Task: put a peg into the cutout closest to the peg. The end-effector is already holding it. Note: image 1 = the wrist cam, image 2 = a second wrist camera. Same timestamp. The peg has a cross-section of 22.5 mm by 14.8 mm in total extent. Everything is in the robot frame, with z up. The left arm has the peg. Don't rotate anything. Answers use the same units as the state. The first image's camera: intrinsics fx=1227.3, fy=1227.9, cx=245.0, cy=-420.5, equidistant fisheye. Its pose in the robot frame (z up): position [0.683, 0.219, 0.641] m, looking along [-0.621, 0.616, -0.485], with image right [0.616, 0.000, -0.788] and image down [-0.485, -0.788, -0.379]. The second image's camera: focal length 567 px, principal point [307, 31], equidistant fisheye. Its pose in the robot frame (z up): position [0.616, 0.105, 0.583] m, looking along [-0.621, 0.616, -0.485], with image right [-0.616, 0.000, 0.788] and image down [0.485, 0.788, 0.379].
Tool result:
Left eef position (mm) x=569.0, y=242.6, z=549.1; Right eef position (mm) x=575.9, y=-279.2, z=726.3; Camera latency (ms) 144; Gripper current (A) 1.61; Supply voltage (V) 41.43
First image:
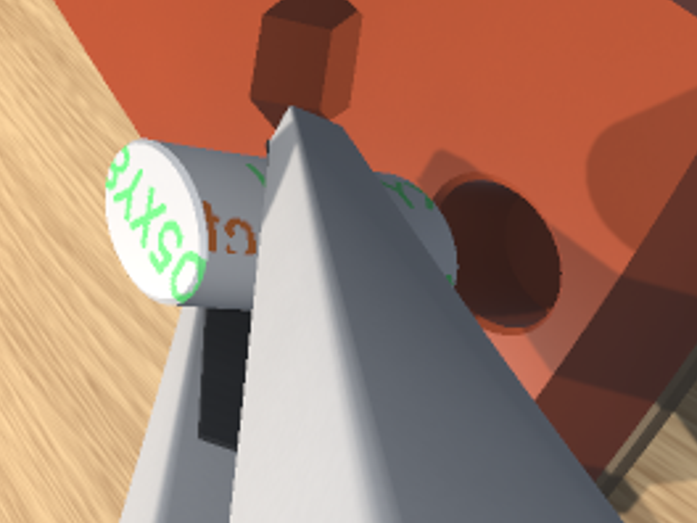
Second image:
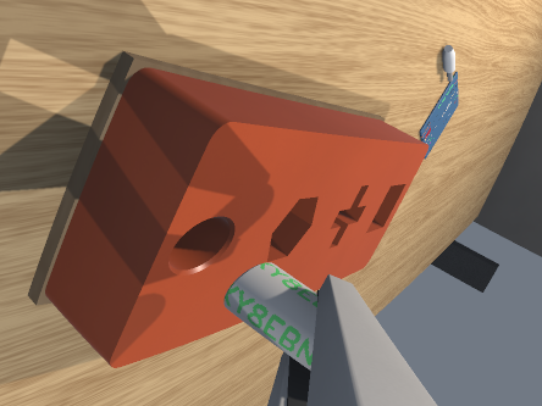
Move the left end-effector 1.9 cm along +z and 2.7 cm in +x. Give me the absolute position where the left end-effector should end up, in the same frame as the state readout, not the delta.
x=596.0, y=242.6, z=568.1

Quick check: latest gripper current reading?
1.61 A
